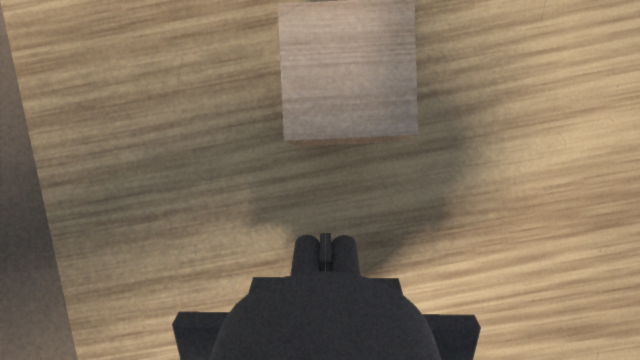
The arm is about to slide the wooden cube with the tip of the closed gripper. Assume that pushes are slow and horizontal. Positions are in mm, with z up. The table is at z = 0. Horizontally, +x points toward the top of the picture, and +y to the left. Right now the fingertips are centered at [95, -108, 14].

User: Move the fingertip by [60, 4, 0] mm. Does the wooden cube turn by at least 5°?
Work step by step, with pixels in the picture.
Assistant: The push goes from [325, 249] to [317, 109].
In the picture, it goes mostly up.
The center of mass is at [344, 84]. Projected to the push's height, it's at [343, 88].
The push's line passes left of the center of mass.
Pushing up, left of the center of mass, turns it clockwise.
Answer: Yes

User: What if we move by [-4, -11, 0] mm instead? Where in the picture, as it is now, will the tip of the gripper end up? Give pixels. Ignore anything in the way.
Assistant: [351, 260]

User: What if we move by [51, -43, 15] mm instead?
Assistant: [437, 127]
